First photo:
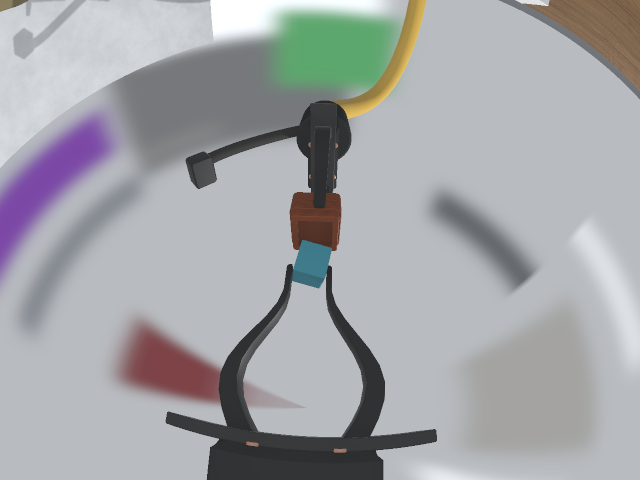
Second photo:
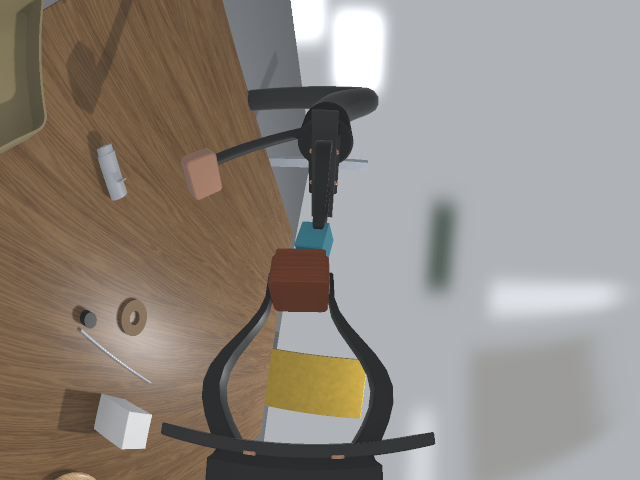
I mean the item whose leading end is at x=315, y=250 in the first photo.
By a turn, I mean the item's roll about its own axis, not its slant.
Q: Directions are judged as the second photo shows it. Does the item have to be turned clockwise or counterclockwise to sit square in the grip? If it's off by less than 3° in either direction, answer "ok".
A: Clockwise
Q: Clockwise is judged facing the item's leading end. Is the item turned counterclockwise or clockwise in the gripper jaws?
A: Counterclockwise
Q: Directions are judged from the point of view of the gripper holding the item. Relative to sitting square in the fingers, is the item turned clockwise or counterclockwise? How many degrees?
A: 9.8° clockwise
